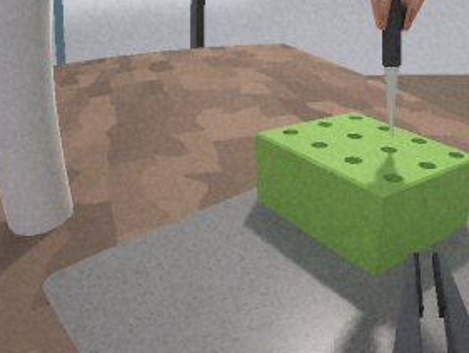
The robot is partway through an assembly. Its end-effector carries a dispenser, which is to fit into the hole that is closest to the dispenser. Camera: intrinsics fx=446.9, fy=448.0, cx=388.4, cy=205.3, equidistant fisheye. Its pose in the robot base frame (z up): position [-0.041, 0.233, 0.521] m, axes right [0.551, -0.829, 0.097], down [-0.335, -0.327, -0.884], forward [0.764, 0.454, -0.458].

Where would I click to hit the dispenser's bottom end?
(391, 136)
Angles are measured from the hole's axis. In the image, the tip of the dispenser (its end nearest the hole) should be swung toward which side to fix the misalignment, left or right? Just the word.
left
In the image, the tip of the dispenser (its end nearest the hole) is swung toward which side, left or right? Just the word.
right
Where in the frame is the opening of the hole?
(388, 149)
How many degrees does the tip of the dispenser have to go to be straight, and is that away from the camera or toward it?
6.0°, away from the camera
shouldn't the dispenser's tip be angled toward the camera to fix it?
no
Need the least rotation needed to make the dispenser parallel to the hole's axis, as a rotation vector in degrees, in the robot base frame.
[8, -2, 0]
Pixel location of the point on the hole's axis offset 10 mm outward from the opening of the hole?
(390, 134)
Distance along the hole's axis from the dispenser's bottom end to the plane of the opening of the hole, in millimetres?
9.0 mm
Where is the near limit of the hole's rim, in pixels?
(388, 152)
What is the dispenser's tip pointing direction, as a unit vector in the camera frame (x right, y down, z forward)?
[0.00, 0.93, 0.36]
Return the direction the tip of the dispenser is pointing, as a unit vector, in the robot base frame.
[-0.04, -0.14, -0.99]
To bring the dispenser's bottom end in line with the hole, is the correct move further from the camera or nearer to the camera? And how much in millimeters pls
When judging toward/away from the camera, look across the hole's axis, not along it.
Hard to tell from this view: probably between 11.0 mm nearer and 2.0 mm further. A closer look or another angle would help.
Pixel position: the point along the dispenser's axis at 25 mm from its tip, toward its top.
(391, 97)
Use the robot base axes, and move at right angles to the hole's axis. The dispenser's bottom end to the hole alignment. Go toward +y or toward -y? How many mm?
+y, 0.3 mm
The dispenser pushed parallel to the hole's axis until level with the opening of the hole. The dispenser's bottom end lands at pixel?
(389, 149)
